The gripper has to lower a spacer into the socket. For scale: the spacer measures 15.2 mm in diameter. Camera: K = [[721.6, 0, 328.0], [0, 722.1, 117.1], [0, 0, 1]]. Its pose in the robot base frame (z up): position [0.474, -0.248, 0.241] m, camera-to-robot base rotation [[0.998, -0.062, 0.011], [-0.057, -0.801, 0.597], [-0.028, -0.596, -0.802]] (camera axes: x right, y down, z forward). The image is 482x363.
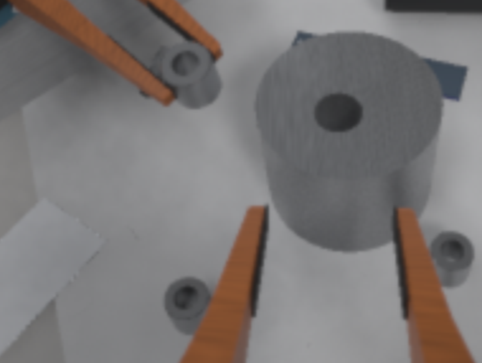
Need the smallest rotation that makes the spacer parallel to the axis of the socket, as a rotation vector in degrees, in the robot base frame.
[-10, 4, 0]

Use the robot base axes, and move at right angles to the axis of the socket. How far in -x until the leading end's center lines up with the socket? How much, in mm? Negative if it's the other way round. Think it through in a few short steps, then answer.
Move right ≈ 43.1 mm, along [0.99, 0.11, 0.00]
Move away from the camera ≈ -1.9 mm, along [-0.11, 0.99, 0.00]
x: 43.1 × 0.99 + -1.9 × -0.11 = 42.9 mm
=> -42.9

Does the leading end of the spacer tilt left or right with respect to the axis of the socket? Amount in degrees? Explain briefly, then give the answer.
Leading end at (197, 86)
10 mm back along its center line: (188, 70)
If it were straight, that would be at (191, 65)
The difference has a component of 2.9 px left
At about 3.44 px/mm, that's 2.9 / 3.44 = 0.8 mm
Its back end leans asin(0.8 / 10) = 5° that way, so its leading end points right
=> right, 5 degrees

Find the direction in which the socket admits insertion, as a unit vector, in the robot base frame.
[0.00, 0.00, -1.00]

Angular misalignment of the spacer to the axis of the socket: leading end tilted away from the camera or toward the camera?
away

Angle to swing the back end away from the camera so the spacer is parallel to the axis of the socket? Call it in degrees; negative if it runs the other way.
10

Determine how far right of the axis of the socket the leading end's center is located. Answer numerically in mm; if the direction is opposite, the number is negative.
-43.1

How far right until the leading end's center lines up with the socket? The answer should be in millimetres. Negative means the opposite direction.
43.1
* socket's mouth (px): (338, 112)
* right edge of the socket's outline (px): (362, 108)
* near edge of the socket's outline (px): (342, 132)
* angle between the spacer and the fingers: 90 degrees
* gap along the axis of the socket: 21.1 mm
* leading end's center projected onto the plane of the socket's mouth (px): (208, 127)
